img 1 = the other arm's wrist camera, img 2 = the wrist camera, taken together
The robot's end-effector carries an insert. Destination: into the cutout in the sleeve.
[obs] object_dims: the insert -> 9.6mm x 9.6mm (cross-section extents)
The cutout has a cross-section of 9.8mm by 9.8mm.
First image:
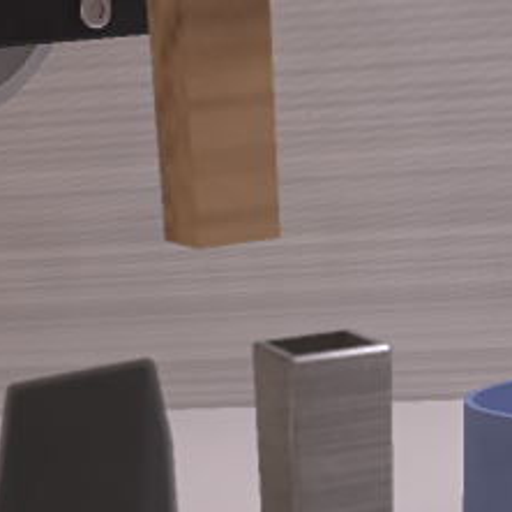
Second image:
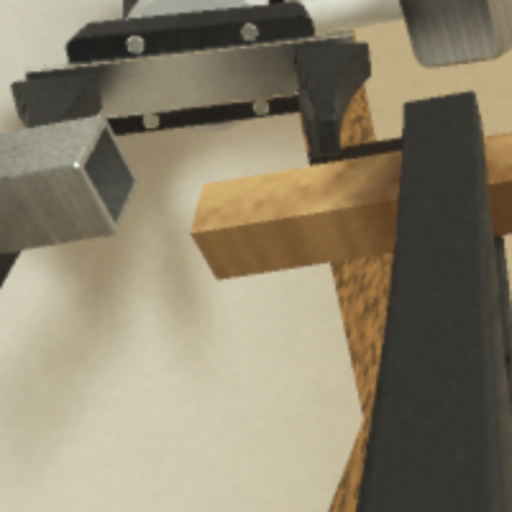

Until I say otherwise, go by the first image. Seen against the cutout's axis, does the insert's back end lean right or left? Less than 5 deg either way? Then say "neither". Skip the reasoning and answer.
neither

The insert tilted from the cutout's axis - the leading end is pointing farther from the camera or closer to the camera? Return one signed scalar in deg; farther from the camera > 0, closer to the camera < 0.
0

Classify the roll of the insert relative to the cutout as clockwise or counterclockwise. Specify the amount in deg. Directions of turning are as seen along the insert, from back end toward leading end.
5 deg counterclockwise

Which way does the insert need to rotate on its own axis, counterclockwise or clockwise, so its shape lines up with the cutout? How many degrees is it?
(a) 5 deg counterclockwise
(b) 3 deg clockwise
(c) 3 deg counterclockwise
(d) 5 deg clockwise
d

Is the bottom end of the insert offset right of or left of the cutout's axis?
left

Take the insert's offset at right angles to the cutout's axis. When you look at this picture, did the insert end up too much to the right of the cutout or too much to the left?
left
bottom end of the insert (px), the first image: (221, 239)
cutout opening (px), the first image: (320, 342)
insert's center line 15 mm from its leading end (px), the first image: (212, 86)
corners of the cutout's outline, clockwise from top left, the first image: (264, 341), (344, 330), (378, 344), (295, 356)
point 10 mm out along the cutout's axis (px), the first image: (317, 247)
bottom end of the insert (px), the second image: (209, 232)
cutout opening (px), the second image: (110, 174)
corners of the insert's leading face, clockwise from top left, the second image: (202, 184), (227, 231), (217, 280), (189, 233)
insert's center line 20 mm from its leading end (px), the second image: (349, 209)
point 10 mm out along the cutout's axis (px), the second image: (180, 162)
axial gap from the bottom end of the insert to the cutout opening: 0.011 m
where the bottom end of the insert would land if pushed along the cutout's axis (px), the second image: (131, 245)
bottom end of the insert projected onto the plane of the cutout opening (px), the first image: (228, 348)
